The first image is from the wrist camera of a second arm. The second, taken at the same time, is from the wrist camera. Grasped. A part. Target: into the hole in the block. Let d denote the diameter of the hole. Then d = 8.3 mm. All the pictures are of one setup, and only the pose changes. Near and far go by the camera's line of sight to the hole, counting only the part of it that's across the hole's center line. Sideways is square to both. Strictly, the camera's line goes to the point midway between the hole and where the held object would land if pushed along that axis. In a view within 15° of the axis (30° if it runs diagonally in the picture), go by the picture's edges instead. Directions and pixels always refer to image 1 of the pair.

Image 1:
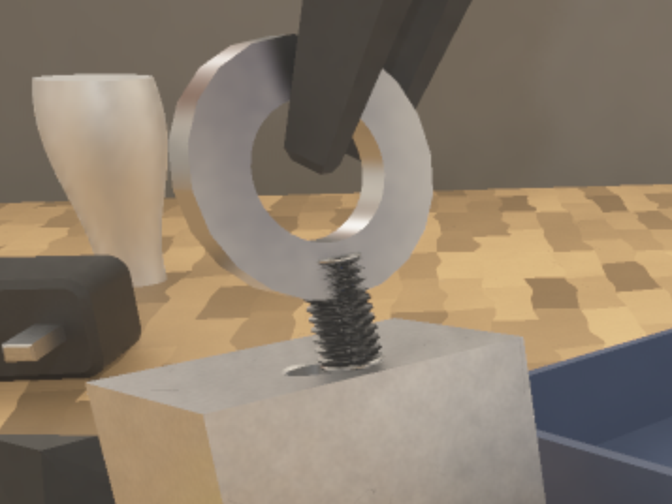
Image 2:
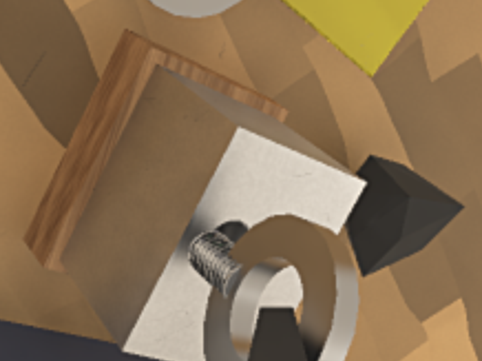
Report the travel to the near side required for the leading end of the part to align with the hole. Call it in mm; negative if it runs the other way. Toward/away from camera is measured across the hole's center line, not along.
-2.2

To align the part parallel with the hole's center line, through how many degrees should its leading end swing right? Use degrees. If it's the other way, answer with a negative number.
-2.0

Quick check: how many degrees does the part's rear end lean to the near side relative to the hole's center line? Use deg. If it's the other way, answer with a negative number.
1.5

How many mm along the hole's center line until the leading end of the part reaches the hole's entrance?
0.3 mm

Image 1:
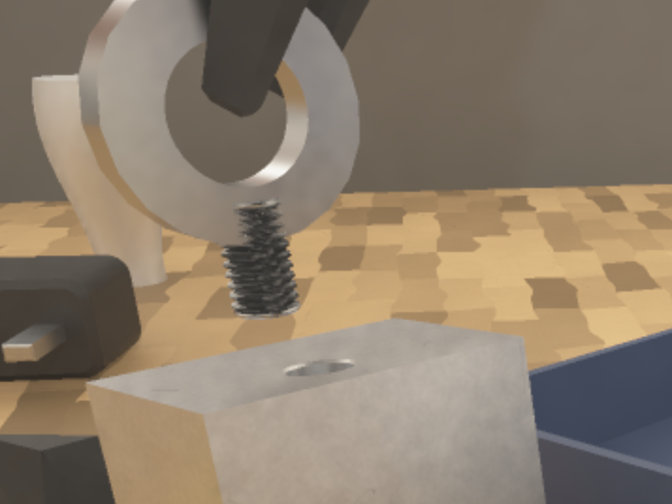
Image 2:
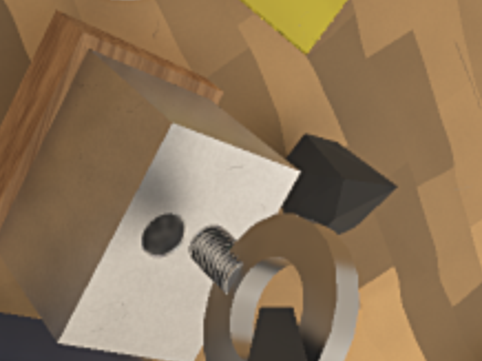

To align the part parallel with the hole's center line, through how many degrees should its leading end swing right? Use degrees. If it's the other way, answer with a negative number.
0.5

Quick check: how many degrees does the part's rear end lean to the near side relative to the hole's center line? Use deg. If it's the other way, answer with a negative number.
5.4

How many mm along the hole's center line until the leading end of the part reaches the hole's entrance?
7.5 mm

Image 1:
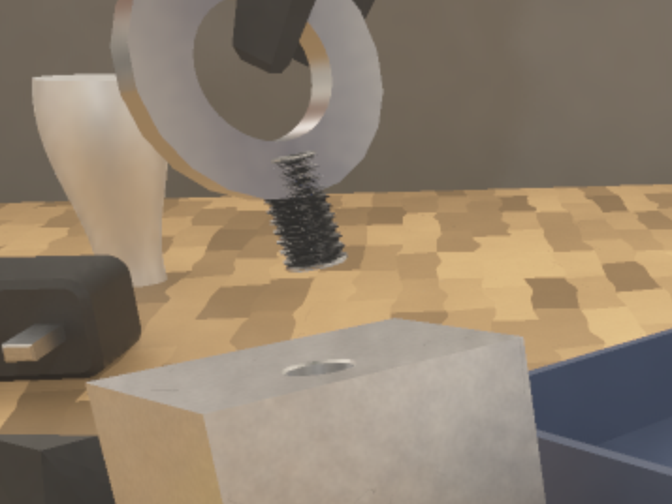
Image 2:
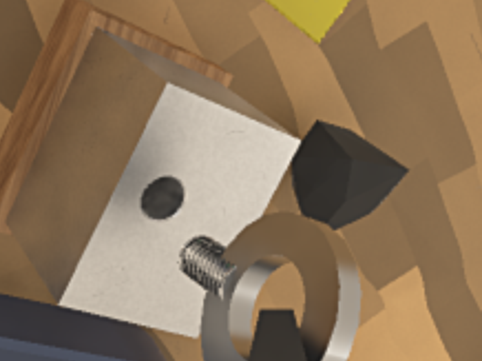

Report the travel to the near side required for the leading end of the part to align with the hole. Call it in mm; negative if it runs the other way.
5.1

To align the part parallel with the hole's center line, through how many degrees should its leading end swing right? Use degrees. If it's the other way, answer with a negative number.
-6.8

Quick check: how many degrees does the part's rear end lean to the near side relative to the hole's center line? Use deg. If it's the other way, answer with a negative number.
1.0

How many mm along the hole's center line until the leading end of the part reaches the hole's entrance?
12.1 mm

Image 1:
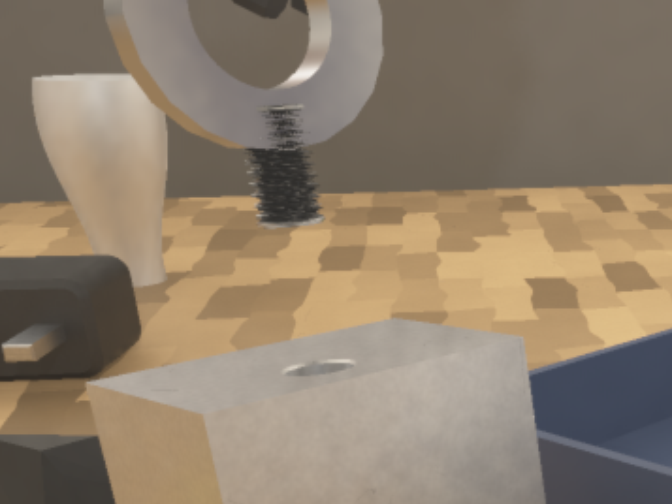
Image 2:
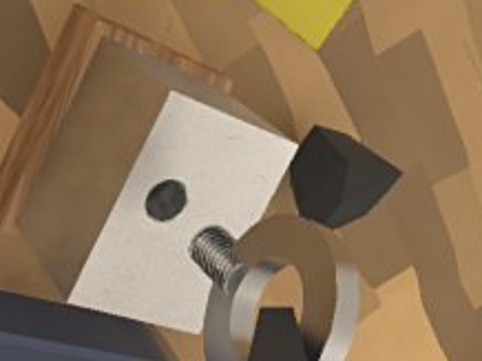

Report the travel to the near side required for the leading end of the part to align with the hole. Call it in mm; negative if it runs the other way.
0.0

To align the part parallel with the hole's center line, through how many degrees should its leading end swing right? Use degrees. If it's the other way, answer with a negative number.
0.0

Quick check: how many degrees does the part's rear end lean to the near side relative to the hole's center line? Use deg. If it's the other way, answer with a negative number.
0.0

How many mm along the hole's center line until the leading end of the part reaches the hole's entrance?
18.0 mm

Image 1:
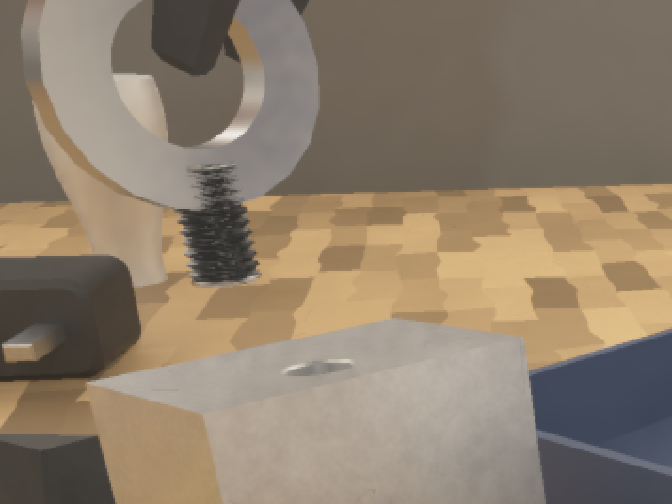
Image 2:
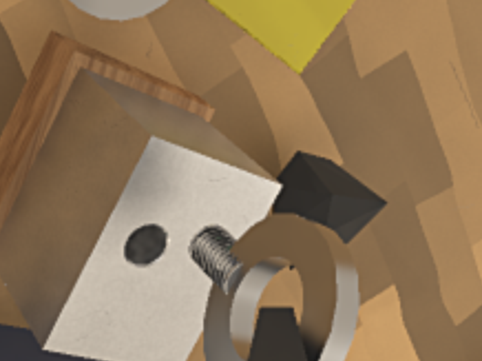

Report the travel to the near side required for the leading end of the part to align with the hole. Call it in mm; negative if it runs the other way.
-0.9

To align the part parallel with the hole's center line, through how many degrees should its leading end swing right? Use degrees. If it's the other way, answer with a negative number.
-0.4

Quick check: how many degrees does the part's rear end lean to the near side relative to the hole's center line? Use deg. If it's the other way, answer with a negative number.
2.5

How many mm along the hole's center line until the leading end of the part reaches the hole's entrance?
12.1 mm

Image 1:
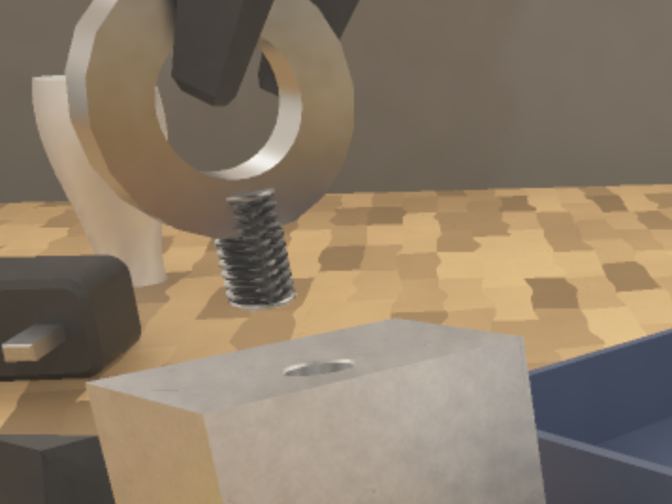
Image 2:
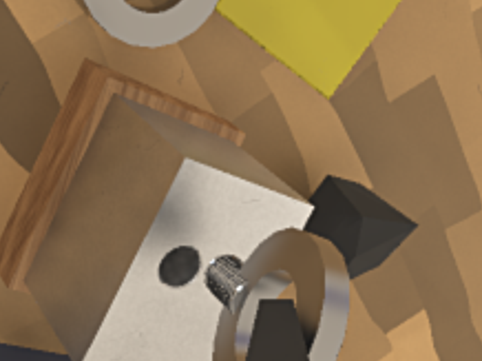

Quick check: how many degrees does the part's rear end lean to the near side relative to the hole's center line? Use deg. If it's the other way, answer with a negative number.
11.7

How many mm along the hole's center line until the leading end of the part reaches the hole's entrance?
9.2 mm
